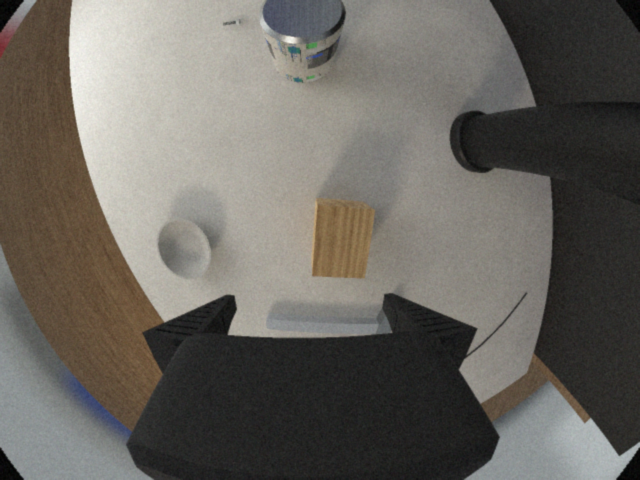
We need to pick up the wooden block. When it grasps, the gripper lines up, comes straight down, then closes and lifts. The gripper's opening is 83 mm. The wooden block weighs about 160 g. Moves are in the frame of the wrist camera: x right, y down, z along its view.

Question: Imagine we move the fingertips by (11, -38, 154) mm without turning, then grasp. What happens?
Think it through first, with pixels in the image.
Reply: Open fingertips: (289, 237) and (359, 237)
Their height above the table: 25 mm
Way in: a finger hits the wooden block at (365, 250).
Answer: A finger hits the wooden block on the way in.

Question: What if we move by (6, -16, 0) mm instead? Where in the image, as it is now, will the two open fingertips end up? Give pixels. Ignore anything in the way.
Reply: (244, 275) and (393, 273)

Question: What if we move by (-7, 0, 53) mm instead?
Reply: (251, 284) and (357, 284)
